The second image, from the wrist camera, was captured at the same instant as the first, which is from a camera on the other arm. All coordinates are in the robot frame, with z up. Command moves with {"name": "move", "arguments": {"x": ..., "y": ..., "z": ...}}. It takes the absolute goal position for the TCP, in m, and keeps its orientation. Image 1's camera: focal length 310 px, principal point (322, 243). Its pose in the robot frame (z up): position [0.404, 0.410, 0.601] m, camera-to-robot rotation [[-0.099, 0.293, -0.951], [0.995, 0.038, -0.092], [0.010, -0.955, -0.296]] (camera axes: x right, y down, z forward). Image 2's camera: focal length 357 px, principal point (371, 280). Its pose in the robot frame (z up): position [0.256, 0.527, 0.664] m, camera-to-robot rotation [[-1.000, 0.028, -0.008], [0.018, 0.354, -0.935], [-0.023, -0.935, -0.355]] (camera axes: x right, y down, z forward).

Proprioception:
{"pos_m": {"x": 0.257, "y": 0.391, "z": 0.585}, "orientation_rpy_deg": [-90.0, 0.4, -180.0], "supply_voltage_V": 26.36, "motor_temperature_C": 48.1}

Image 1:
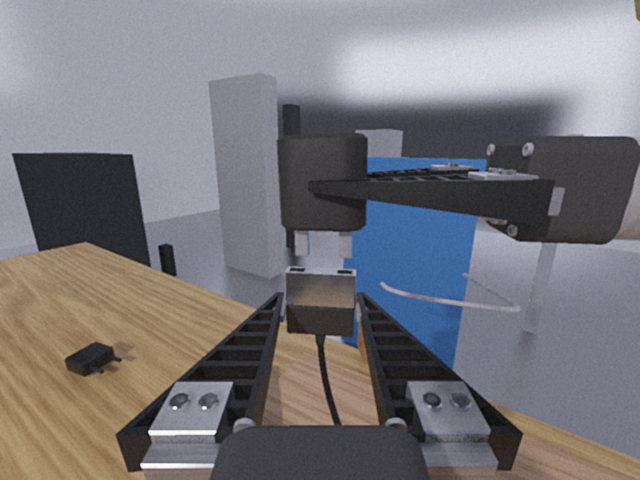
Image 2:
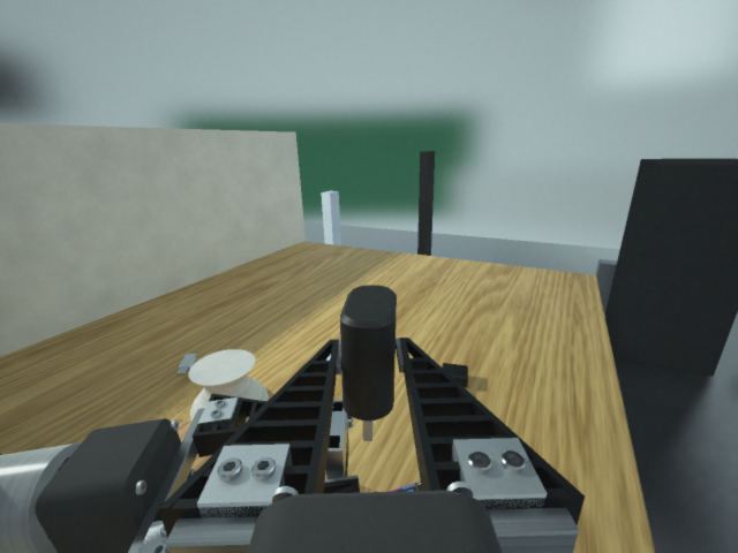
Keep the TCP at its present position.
{"name": "move", "arguments": {"x": 0.257, "y": 0.391, "z": 0.585}}
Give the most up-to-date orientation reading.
[-90.0, 0.4, -180.0]
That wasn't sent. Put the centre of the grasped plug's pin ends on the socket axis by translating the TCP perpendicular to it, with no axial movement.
{"name": "move", "arguments": {"x": 0.273, "y": 0.391, "z": 0.585}}
